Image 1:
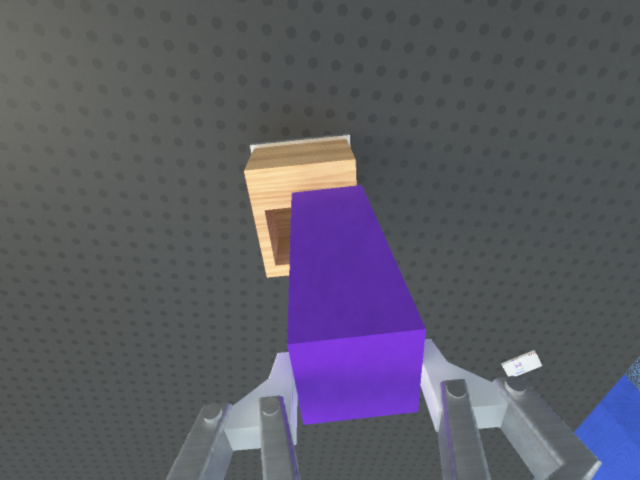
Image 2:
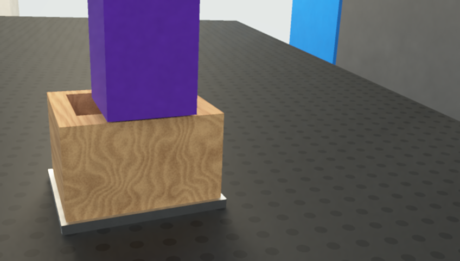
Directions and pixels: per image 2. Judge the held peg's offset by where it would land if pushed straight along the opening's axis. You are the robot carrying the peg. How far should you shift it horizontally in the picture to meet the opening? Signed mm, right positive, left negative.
-12.6 mm
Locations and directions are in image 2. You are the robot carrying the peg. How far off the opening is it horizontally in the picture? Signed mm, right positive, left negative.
+12.6 mm
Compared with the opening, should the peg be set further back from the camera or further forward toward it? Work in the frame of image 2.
Further back
